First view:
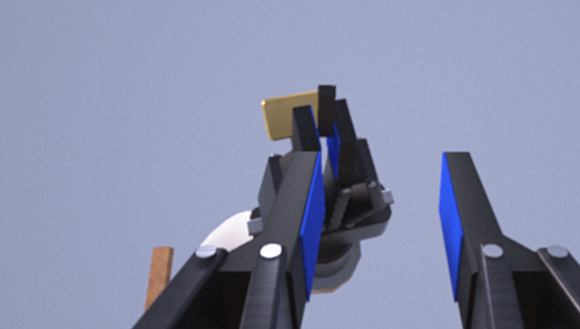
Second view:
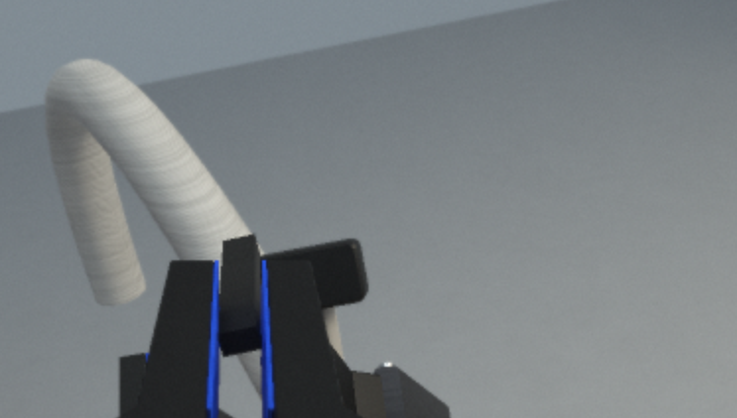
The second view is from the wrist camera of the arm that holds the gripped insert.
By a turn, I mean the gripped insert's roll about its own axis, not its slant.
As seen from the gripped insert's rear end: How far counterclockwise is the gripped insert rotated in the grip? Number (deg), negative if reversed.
14
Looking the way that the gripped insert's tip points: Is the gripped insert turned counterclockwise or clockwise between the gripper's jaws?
counterclockwise
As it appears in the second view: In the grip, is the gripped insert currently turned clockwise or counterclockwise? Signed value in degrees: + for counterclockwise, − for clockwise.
14
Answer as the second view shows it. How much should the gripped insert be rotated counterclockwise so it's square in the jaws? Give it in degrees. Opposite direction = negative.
-14
